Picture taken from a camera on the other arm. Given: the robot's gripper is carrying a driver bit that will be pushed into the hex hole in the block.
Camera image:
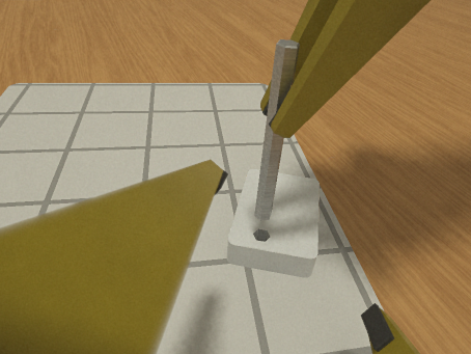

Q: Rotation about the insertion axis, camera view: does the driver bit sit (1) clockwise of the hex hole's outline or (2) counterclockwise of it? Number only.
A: 2

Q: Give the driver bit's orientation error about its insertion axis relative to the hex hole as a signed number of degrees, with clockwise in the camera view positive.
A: -23°

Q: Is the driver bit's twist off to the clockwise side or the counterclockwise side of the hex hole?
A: counterclockwise
